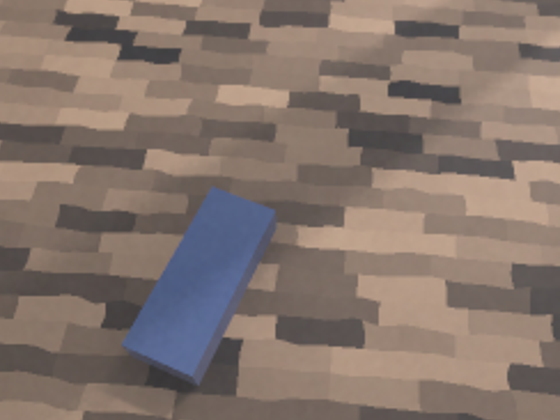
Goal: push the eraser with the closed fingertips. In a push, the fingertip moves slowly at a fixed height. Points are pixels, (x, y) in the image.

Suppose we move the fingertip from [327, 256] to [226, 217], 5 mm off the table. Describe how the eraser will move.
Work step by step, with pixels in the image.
In the image, it goes mostly left.
The center of mass is at [205, 281].
The push's line passes above the center of mass.
Pushing left, above the center of mass, turns it counterclockwise.
Answer: It slides, and turns counterclockwise by about 35° (seen from above).
